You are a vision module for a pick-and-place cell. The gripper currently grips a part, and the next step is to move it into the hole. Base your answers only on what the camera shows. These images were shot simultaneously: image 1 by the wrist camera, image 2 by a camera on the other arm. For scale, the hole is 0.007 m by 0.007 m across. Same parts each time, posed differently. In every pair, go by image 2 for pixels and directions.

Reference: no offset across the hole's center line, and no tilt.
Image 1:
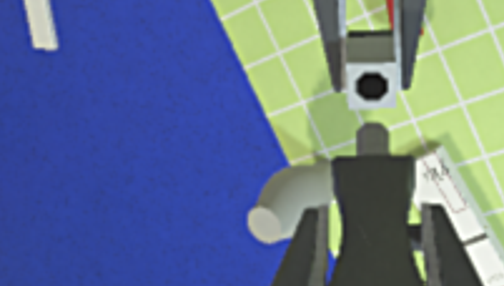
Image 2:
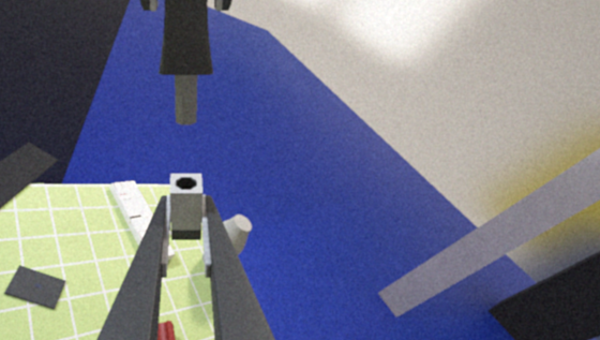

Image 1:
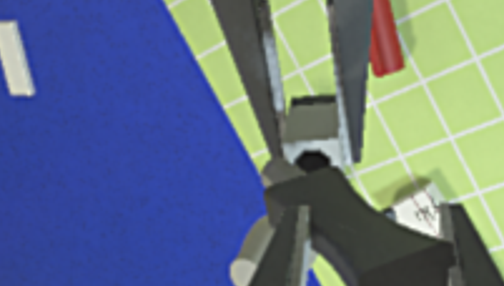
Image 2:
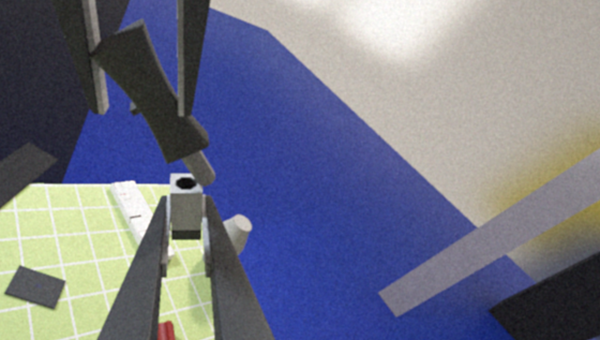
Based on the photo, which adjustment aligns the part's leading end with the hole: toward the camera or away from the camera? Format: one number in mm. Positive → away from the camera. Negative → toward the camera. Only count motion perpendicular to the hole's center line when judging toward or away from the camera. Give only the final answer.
0
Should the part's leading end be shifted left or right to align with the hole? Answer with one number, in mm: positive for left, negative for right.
7
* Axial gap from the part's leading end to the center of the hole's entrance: 2 mm

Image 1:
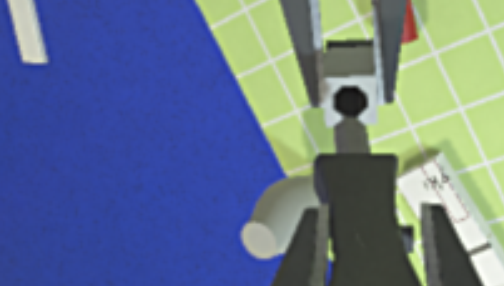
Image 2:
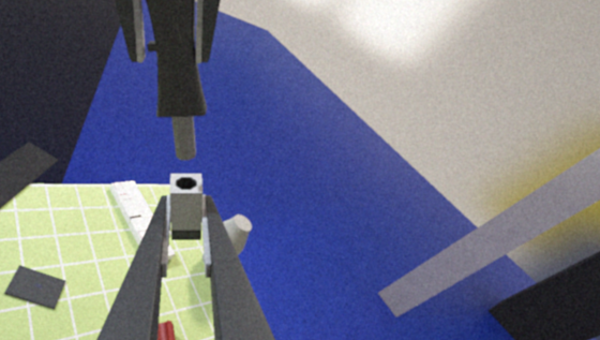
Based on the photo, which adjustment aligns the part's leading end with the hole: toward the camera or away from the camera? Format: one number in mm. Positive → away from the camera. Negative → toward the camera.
-2
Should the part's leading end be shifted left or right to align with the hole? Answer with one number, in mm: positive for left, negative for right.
0
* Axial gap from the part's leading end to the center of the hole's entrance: 11 mm

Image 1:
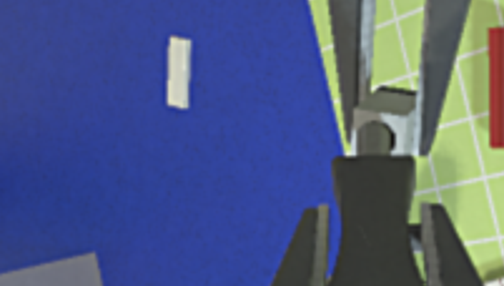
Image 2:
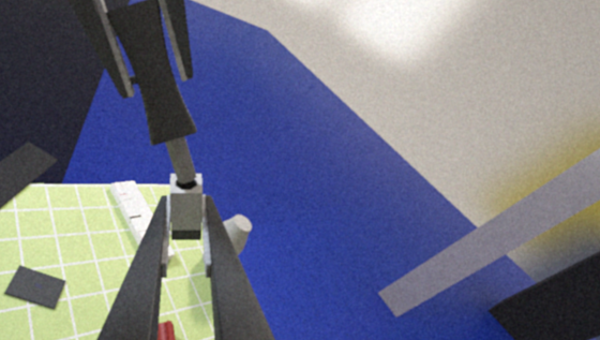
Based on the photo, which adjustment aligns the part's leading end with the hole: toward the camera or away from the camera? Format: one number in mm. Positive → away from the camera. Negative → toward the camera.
2
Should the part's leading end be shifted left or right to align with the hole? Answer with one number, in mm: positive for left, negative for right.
0
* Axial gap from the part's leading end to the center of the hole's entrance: 3 mm
